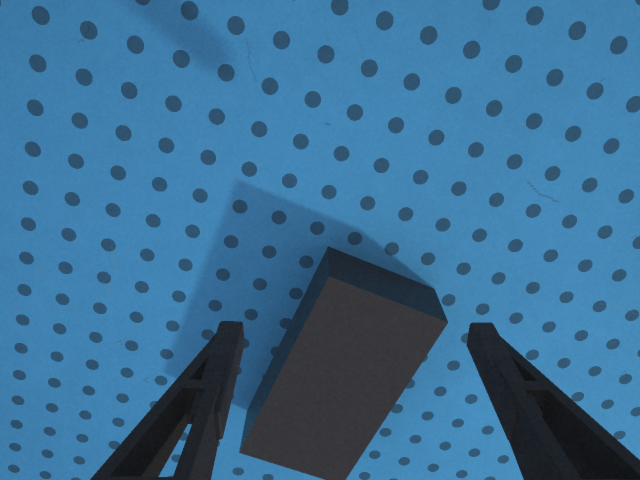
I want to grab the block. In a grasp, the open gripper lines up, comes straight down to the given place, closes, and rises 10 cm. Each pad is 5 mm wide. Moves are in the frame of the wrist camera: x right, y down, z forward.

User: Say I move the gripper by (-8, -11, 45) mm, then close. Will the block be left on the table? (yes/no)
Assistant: yes
